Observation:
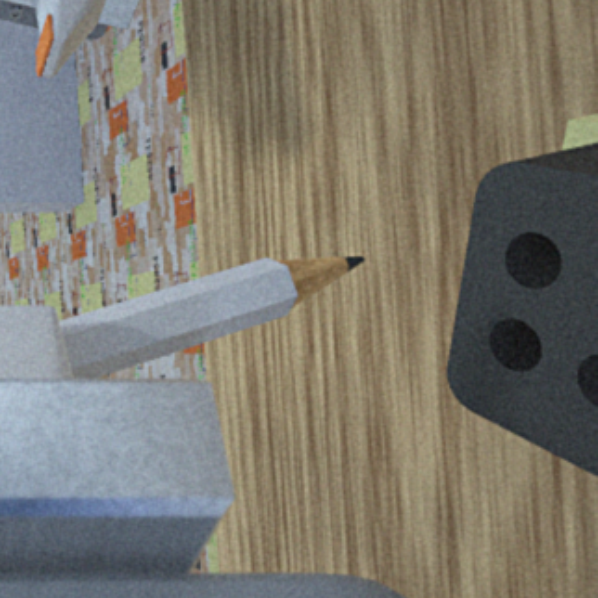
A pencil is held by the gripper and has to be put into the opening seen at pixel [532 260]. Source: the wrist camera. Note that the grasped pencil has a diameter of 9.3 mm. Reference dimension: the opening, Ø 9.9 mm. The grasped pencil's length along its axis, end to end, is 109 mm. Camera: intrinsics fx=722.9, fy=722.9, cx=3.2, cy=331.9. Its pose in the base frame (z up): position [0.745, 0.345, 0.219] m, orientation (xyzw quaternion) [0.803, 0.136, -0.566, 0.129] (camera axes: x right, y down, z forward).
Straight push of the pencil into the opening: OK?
Not yet. Swing the pencil's tail end 3° toward the top of the picture, pivoting on its leading end. Shift the pencil 7 mm toward the bottom of the picture and 1 mm away from the viewer. Then guide it straight in.
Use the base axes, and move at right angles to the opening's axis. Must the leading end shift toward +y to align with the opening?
No
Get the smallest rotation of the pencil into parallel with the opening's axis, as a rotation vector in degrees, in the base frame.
[-4, 0, 0]
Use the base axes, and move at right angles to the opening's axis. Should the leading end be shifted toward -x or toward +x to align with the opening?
+x
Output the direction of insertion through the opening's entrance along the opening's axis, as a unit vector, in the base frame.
[0.00, 0.19, -0.98]
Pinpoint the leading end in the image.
[362, 259]
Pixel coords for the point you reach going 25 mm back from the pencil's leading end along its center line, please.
[224, 302]
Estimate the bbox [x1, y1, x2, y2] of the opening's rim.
[504, 232, 561, 289]
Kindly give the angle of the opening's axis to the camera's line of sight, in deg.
39
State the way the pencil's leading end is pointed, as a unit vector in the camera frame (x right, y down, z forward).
[0.93, -0.28, 0.22]
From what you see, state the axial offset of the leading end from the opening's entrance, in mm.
34
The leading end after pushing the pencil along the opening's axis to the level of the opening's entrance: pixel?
[525, 218]
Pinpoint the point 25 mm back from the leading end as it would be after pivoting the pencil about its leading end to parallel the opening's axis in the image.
[225, 293]
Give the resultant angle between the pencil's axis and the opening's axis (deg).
4
